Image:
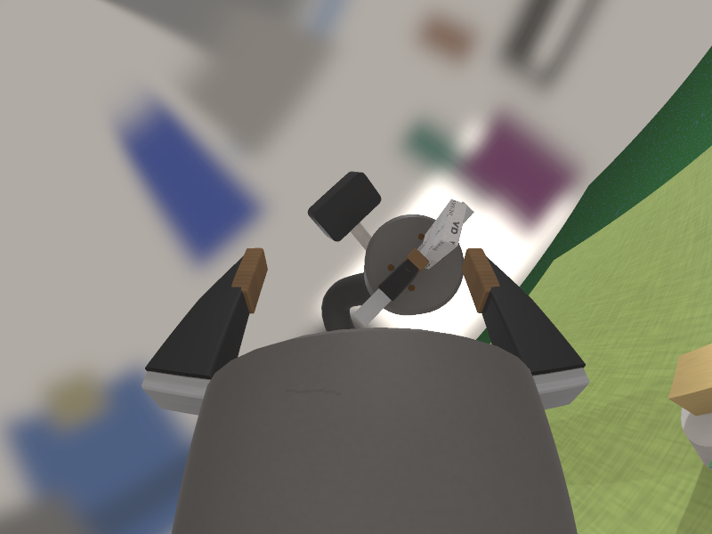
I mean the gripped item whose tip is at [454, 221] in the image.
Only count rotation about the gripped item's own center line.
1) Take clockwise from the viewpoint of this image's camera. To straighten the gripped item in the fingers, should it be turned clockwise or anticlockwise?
Clockwise
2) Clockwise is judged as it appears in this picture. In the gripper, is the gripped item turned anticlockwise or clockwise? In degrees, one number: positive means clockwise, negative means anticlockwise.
-27
